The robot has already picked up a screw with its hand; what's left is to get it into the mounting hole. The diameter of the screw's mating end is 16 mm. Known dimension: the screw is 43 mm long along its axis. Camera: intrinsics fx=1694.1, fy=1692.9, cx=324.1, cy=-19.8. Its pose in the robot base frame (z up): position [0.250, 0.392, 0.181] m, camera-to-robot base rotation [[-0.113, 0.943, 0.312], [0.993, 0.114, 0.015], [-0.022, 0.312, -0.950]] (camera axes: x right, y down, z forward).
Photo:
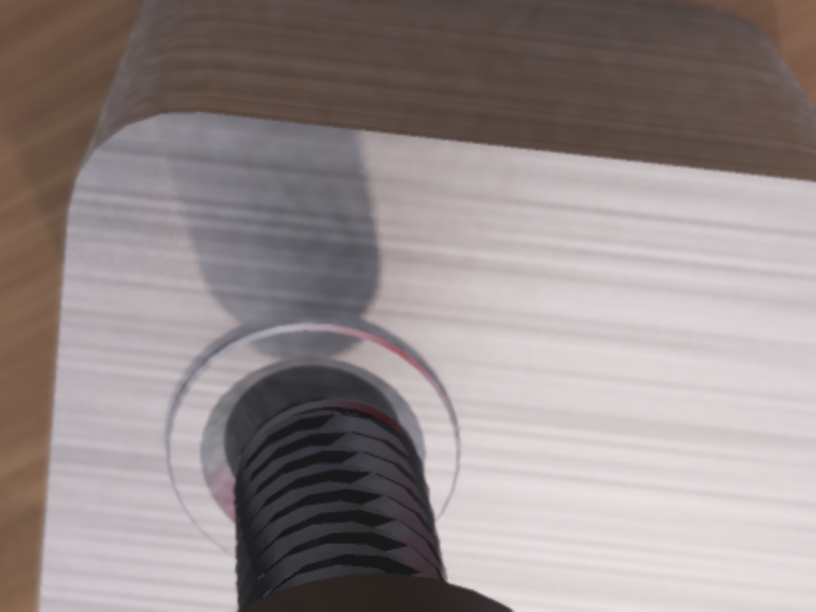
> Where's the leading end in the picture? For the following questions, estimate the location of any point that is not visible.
[328, 474]
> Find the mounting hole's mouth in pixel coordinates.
[312, 456]
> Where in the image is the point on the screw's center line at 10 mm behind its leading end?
[337, 550]
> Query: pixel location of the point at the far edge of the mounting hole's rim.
[309, 533]
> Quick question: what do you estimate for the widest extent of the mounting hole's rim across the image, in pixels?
182
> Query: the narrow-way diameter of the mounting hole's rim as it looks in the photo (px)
156
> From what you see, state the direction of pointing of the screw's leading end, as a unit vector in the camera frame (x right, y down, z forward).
[-0.07, -0.31, 0.95]
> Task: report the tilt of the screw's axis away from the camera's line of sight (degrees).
35
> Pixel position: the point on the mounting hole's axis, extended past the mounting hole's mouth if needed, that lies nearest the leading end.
[309, 536]
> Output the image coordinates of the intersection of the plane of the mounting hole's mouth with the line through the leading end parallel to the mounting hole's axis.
[330, 398]
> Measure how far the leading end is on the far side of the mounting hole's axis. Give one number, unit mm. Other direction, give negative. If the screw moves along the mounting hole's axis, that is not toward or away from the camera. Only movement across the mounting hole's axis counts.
-6.1
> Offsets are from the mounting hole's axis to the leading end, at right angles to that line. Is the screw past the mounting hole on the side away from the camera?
No
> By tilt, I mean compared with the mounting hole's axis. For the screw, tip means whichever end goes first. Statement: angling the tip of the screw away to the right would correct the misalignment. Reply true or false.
true
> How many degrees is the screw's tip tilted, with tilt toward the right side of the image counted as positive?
-5°
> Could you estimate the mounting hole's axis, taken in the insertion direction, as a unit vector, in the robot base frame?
[0.00, 0.00, -1.00]
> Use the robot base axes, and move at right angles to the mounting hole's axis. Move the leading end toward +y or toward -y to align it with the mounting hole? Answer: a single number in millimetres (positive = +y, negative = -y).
-0.9
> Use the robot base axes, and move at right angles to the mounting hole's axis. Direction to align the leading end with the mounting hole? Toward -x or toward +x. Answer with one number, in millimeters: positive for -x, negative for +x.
-6.2
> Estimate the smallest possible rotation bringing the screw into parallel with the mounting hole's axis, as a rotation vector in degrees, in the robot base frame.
[5, 1, 0]
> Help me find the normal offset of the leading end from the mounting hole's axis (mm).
6.3
